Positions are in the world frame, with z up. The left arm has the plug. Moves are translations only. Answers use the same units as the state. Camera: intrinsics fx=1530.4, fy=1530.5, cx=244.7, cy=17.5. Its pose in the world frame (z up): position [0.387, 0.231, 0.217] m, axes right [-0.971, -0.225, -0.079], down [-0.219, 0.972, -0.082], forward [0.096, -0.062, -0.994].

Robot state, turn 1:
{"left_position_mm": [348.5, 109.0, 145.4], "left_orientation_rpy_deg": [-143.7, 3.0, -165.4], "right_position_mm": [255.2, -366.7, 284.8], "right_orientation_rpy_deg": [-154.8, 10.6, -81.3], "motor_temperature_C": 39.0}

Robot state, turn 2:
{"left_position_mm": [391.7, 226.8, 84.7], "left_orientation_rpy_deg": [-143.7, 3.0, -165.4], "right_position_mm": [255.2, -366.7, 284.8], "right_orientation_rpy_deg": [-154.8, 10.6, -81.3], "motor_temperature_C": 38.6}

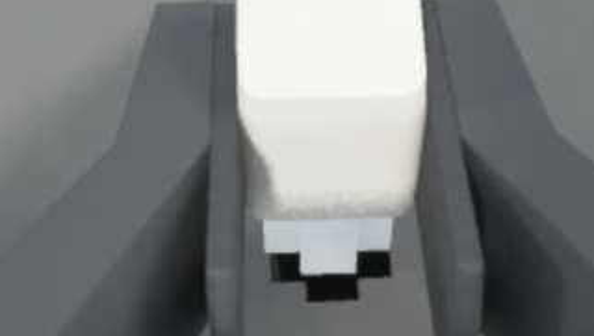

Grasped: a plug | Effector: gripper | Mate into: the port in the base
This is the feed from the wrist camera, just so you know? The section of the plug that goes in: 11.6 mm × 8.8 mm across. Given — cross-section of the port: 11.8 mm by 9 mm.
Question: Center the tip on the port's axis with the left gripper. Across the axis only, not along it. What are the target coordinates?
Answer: [391.6, 226.8, 84.7]
